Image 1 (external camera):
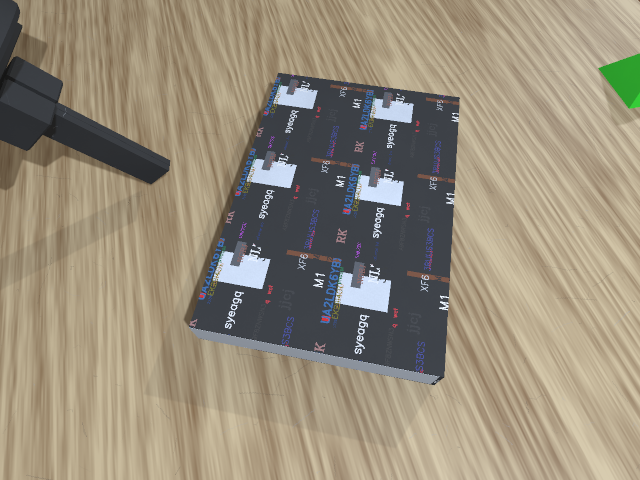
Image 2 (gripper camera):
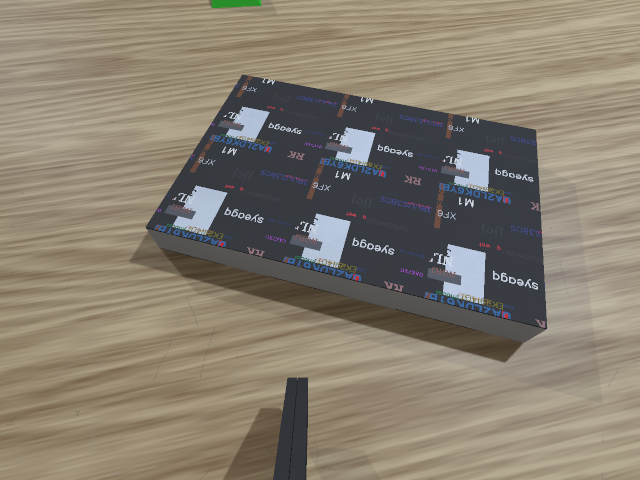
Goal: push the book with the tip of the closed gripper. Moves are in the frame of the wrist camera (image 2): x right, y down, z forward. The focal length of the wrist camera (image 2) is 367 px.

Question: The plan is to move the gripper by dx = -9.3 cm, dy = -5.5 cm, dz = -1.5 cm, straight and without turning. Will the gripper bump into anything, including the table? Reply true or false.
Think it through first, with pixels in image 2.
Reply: Path of the gripper's tip: (297, 400) to (30, 263)
Height above the table: 1.2 cm to 5.3 cm
Nothing is in the way.
Answer: false

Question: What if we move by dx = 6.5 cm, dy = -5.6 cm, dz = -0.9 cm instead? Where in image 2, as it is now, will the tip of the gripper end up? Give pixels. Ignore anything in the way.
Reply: (473, 260)
